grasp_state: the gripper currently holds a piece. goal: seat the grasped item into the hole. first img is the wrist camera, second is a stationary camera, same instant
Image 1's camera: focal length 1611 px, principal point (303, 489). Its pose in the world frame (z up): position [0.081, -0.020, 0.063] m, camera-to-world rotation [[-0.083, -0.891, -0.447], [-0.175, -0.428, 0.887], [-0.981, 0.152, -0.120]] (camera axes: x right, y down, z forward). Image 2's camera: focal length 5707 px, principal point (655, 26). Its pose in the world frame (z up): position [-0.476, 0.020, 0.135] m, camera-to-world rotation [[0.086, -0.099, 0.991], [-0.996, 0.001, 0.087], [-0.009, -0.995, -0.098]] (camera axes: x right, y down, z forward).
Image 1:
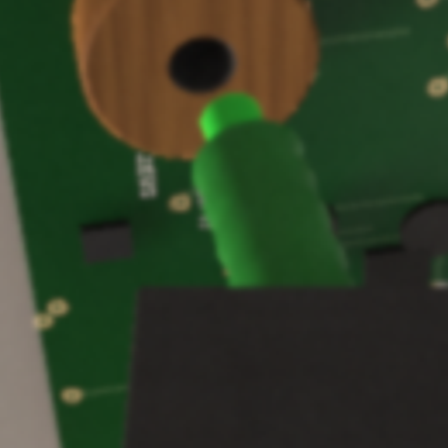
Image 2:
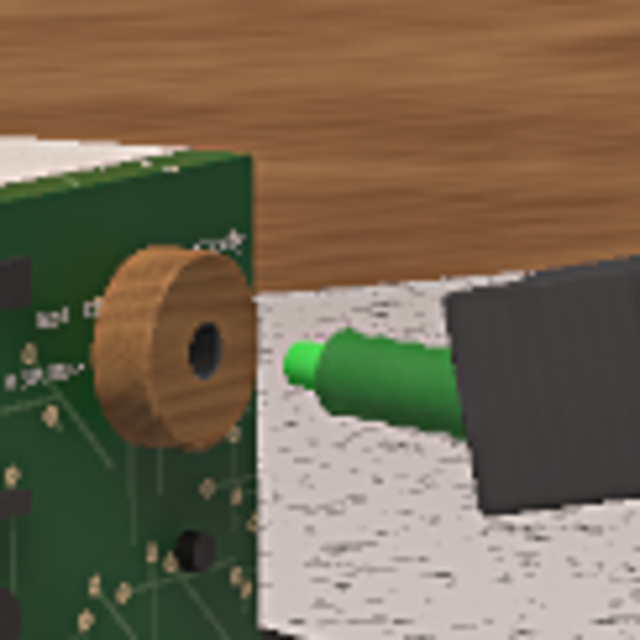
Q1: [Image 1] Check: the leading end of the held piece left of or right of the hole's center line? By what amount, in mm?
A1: Right, 1.2 mm
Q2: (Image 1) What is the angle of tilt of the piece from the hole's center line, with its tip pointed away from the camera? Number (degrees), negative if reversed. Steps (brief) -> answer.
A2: If it were straight, the piece would be seen about 39° from end-on
It's seen about 44° from end-on
Its back end leans 44 - 39 = 5° away from the camera, so its tip points toward the camera
Final answer: -5
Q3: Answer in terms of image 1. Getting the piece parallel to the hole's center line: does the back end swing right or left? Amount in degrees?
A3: Left, 4 deg
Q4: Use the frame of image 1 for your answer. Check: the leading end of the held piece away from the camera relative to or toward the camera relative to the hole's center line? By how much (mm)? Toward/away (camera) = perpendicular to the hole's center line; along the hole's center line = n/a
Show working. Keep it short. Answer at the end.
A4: Image 1: tip at (230, 115), hole at (202, 65)
Image 2: tip at (297, 363), hole at (205, 351)
Let g be the gap along the axis, d the offset away from image 1's camera, and s the offset to the right in image 1
s ≈ 1.2 mm
In image 1 it looks 4.0 mm out along the axis: 0.61 g + 0.8 d - 0.01 s = 4.0
In image 2 it looks 8.7 mm out along the axis: 0.82 g - 0.53 d + 0.2 s = 8.7
Solving: g = 9.1 mm, d = -1.9 mm
Final answer: Toward, 1.9 mm
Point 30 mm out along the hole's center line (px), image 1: (270, 332)
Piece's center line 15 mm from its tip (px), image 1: (282, 258)
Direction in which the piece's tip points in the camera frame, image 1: [-0.27, -0.80, 0.54]
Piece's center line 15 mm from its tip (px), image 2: (424, 388)
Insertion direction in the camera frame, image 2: [-0.86, -0.04, 0.50]
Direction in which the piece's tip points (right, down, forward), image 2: [-0.82, -0.12, 0.55]
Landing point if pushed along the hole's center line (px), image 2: (218, 356)
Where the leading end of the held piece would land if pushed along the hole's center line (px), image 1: (211, 42)
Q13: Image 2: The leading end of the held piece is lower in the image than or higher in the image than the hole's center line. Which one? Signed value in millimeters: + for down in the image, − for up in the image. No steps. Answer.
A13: 0.4
